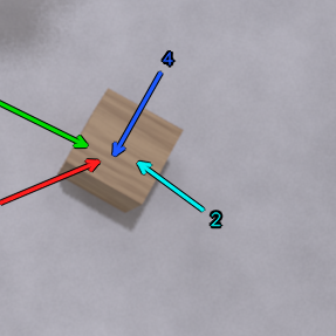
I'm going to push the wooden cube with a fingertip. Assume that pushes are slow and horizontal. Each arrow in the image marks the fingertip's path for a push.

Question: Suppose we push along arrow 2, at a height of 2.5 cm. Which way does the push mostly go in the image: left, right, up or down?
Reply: left

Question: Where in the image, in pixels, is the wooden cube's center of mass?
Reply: (117, 153)

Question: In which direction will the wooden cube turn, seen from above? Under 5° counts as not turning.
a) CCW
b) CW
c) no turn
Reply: c
